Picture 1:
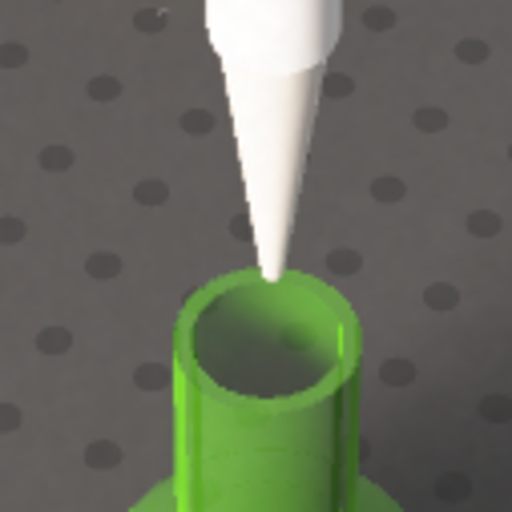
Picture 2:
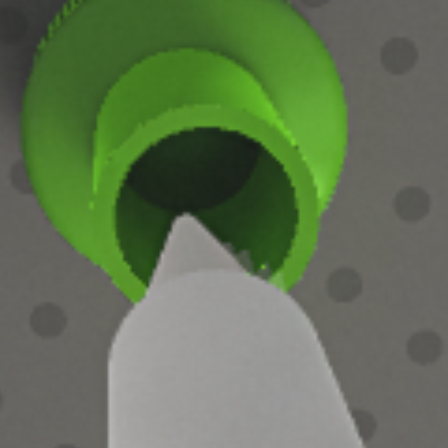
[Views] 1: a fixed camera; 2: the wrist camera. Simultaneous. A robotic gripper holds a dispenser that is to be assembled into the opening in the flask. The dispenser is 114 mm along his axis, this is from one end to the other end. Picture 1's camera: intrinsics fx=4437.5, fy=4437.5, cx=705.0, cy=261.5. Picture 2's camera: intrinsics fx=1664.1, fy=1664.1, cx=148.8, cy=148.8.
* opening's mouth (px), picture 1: [267, 339]
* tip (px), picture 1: [272, 271]
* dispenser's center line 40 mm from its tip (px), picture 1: [274, 28]
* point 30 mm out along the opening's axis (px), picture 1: [268, 163]
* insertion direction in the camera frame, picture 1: [-0.08, 0.65, 0.76]
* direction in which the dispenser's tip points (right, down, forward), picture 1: [-0.08, 0.64, 0.76]
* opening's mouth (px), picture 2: [206, 217]
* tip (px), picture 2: [186, 228]
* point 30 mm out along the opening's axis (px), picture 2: [228, 307]
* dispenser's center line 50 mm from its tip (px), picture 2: [226, 427]
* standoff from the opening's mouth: 8.9 mm
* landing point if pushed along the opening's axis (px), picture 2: [181, 205]
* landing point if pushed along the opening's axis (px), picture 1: [272, 322]
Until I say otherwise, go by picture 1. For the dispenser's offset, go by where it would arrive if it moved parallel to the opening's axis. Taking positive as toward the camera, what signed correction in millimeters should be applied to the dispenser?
+2.5 mm
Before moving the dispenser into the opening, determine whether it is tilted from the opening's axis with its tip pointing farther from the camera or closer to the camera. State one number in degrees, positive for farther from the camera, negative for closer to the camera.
0
